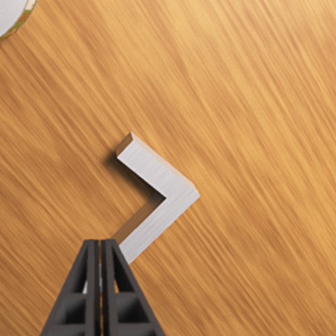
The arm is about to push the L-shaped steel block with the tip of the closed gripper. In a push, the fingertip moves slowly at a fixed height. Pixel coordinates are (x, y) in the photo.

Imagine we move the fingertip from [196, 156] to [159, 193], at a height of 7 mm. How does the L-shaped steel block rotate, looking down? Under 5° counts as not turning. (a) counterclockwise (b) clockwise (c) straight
c
